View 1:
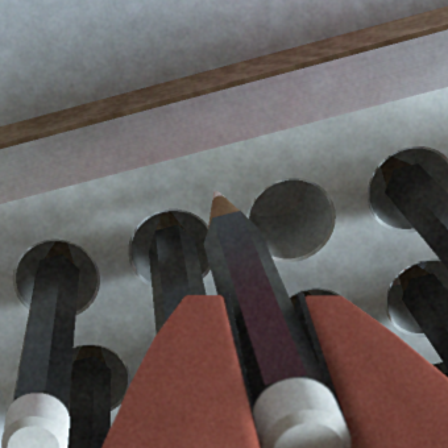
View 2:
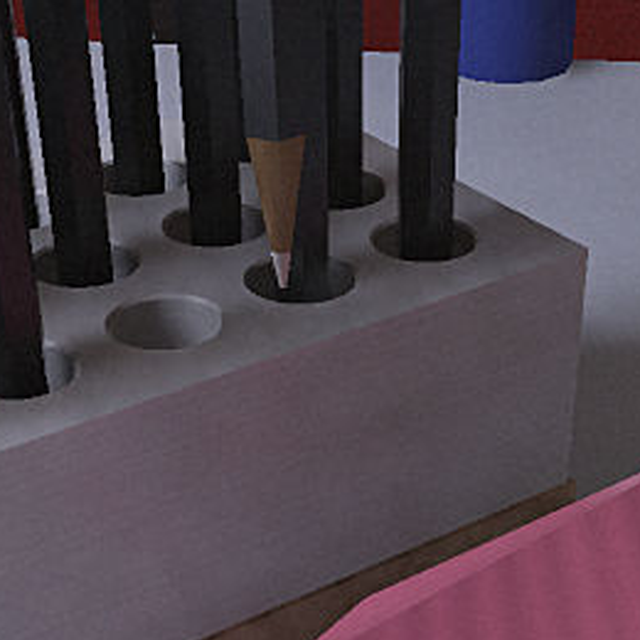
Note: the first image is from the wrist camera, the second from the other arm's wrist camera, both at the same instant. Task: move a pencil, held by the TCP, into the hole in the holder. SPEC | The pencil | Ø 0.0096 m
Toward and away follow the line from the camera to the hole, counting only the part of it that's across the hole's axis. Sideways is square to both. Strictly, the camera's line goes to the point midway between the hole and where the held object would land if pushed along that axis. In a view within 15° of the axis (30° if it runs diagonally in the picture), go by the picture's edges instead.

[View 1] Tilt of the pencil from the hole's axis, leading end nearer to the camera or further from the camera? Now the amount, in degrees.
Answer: 0°
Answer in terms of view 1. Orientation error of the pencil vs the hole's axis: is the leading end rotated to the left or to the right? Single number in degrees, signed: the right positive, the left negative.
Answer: -1
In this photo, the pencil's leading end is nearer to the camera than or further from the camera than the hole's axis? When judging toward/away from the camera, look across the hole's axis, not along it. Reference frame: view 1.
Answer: nearer
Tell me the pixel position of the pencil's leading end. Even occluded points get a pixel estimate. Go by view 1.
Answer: (216, 193)
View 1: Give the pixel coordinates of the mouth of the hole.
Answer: (290, 221)
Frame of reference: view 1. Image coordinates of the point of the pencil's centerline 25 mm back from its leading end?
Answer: (233, 241)
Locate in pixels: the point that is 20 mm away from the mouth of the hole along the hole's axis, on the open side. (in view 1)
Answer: (309, 259)
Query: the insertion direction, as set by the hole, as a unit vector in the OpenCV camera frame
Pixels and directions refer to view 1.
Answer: [-0.02, -0.43, 0.90]
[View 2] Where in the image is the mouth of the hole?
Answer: (165, 321)
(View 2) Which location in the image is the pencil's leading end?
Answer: (283, 286)
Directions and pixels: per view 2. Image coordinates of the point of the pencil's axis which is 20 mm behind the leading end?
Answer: (276, 149)
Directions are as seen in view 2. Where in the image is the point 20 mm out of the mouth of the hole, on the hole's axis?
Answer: (154, 188)
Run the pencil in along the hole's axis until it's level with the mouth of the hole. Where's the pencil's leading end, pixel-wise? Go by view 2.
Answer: (284, 326)
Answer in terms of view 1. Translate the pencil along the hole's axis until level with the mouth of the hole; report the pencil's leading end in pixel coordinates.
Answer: (213, 182)
